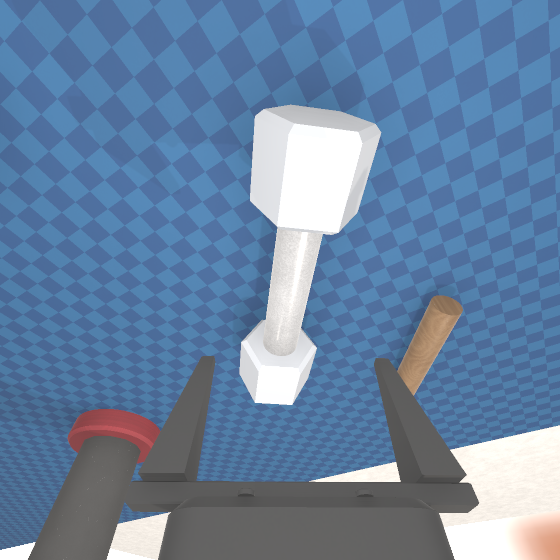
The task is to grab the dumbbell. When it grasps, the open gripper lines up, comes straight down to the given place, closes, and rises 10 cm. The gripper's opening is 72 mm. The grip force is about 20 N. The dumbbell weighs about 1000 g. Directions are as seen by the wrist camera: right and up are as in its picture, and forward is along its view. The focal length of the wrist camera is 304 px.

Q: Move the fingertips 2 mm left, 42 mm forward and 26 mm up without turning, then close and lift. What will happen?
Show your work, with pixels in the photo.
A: Open fingertips: [227, 296] and [350, 298]
Their height above the table: 31 mm
Way in: clear.
The fingers overlap it by 5 mm from their tips.
They meet a corner or a slope.
That's too steep for friction to hold.
Answer: It slips out of the fingers as they lift.

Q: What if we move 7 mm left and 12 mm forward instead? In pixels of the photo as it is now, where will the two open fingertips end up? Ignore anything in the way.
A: [205, 352] and [352, 354]

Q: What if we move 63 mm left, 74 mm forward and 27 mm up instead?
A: [147, 292] and [251, 293]

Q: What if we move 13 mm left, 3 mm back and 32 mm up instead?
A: [182, 286] and [346, 289]

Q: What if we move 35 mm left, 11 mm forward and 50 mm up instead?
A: [146, 249] and [295, 252]
